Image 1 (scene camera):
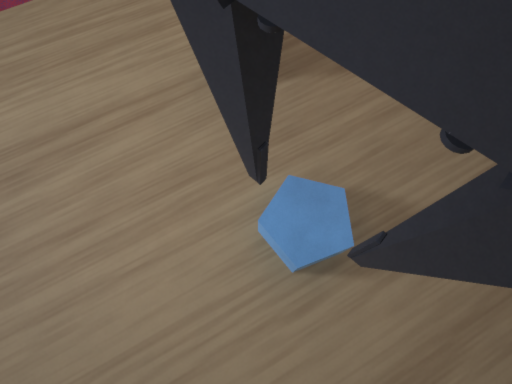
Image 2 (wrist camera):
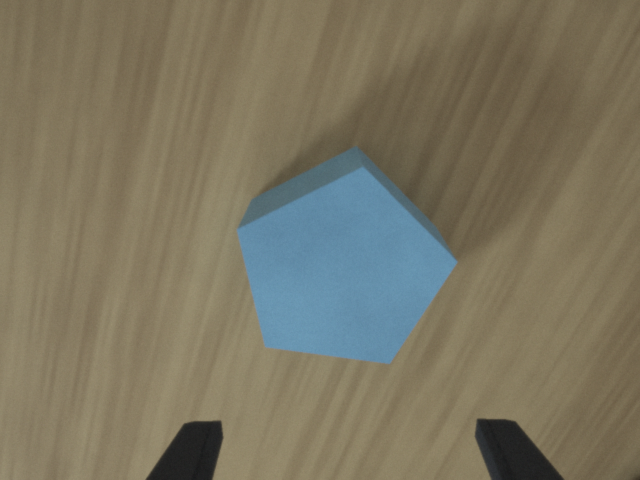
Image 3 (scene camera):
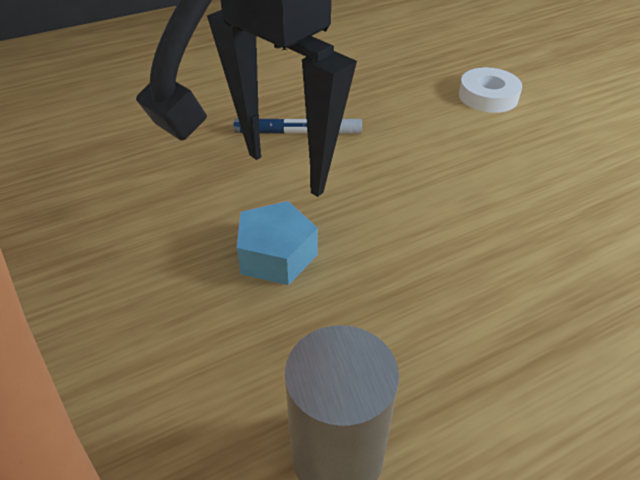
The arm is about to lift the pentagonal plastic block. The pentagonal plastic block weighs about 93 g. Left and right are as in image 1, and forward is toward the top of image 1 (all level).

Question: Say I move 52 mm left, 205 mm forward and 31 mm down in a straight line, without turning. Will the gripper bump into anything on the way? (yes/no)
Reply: yes
